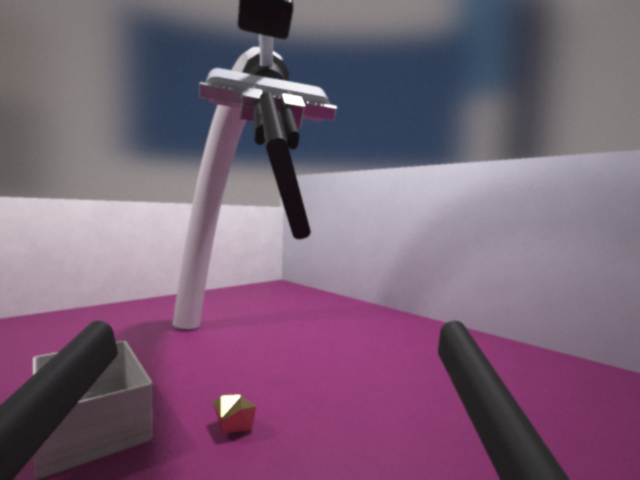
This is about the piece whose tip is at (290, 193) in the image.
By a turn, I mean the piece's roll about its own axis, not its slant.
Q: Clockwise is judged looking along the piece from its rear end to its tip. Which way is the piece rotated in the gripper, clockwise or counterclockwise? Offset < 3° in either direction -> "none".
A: Clockwise
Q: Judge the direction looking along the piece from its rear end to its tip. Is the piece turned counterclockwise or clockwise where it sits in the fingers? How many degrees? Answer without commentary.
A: Clockwise, 24°
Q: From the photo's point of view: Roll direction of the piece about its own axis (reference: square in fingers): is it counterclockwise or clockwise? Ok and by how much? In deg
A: Counterclockwise, 24°
